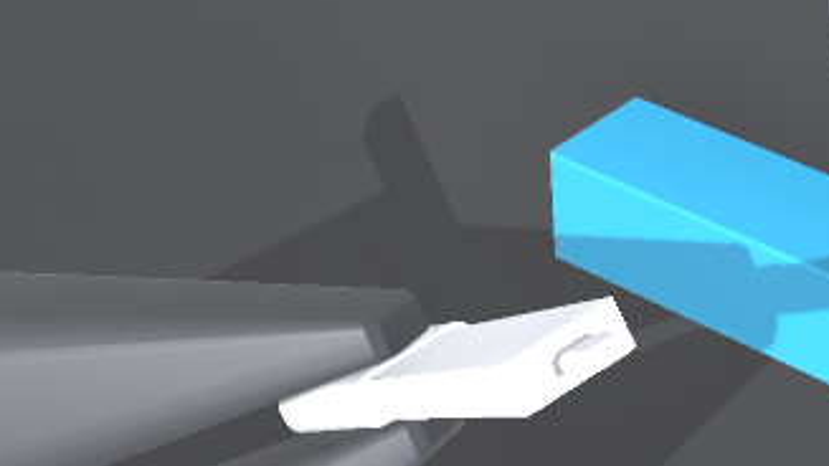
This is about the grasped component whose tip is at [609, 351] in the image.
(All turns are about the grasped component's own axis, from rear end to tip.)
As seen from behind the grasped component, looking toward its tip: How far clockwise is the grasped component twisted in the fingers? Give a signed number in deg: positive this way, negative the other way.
+4.8
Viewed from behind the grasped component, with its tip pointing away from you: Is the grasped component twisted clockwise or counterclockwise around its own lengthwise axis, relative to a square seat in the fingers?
clockwise
